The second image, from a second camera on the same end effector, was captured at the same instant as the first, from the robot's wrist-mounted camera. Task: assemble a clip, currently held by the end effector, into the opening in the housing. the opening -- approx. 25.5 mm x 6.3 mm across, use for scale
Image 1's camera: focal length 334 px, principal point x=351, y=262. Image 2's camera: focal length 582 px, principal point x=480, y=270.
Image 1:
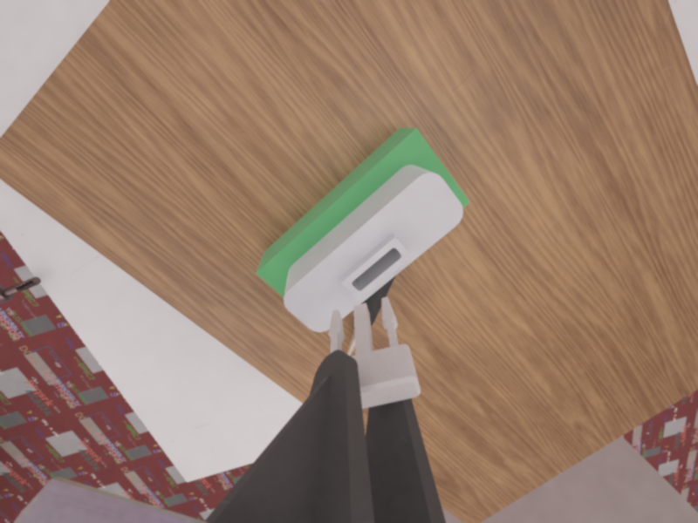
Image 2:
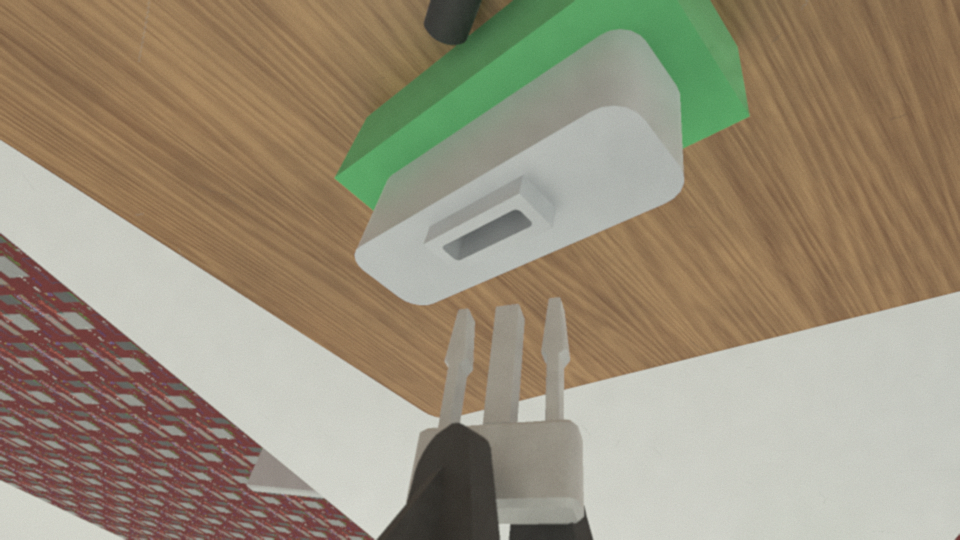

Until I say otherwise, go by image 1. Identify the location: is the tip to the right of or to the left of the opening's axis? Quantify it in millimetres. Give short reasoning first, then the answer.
Tip at x=361, y=308, opening at x=376, y=269
Gap along the axis ≈ 24.8 mm
Pushed straight in, it lands at x=354, y=281
Its miss has a component of 24.8 px left
Scale that way ≈ 2.23 px/mm
Offset = 24.8 / 2.23 = 11.1 mm
=> 11.1 mm left
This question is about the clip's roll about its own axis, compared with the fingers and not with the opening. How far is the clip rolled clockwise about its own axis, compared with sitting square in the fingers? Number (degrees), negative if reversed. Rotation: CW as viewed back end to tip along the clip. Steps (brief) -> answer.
Across its tip, its midline runs from x=334, y=315 to x=389, y=301
Square in the fingers, that would run from x=342, y=326 to x=381, y=290
So it's rolled about 32° clockwise
=> 32
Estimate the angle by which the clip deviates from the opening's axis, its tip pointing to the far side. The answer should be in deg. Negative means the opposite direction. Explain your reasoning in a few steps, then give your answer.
Tip at x=361, y=308
30 mm back along its center line: x=365, y=366
If it were straight, that would be at x=374, y=359
The difference has a component of 3.8 px to the far side
At about 2.68 px/mm, that's 3.8 / 2.68 = 1.4 mm
Its back end leans asin(1.4 / 30) = 3° that way, so its tip points to the near side
=> -3
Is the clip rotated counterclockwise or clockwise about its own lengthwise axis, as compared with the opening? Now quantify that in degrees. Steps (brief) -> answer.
Across its tip, its midline runs from x=334, y=315 to x=389, y=301
Matched to the opening, that would run from x=340, y=324 to x=383, y=292
So it's rolled about 25° clockwise
=> 25° clockwise
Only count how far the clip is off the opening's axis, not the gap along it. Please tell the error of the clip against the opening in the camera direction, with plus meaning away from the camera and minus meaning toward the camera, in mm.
+1.7 mm
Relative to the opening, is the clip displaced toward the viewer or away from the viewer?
Away from the viewer
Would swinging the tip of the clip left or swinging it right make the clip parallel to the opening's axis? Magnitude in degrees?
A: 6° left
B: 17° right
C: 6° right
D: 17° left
A
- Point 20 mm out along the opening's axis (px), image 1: x=385, y=290
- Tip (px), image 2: x=510, y=311
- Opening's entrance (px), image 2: x=485, y=236
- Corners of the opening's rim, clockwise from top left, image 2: x=440, y=247, x=517, y=207, x=534, y=224, x=457, y=261
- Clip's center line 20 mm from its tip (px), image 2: x=503, y=394
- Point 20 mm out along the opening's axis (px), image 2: x=468, y=301
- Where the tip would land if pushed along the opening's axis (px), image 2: x=527, y=226
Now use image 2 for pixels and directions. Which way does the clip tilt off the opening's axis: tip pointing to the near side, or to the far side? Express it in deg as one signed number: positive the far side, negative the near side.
5
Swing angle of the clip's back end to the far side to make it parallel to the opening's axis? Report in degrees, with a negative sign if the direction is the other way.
5
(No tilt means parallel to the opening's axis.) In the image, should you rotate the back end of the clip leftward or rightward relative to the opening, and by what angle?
Leftward, 4°
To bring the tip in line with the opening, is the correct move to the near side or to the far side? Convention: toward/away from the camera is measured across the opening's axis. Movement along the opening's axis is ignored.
Far side
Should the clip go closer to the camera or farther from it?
Farther
